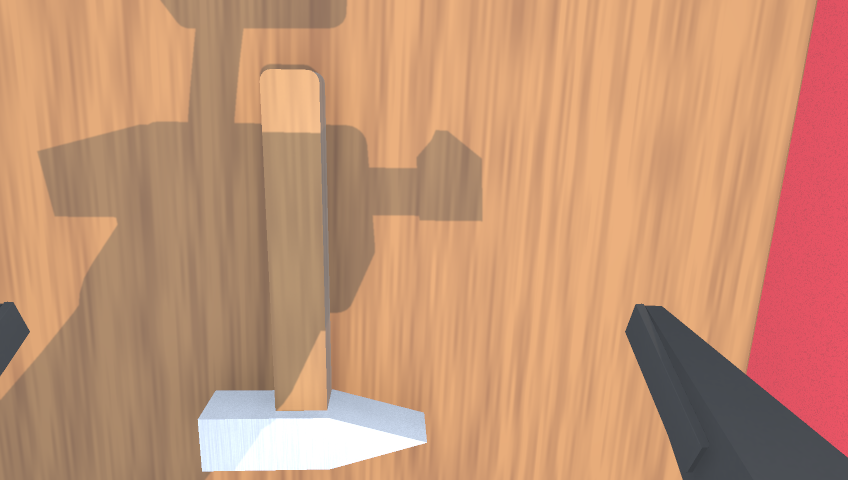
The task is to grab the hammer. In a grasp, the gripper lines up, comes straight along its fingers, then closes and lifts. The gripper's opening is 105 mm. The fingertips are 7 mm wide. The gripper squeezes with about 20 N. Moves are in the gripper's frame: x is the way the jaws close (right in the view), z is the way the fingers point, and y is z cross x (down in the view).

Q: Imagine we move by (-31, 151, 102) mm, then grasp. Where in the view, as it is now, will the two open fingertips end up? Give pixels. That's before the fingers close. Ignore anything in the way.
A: (192, 384) and (416, 383)

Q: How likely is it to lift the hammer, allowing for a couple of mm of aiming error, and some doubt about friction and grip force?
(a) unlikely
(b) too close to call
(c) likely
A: c

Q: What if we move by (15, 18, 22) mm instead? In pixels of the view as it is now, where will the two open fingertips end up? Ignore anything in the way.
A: (176, 301) and (642, 303)

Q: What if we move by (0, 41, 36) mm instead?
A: (154, 326) and (548, 326)

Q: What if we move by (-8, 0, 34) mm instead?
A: (65, 202) and (548, 208)
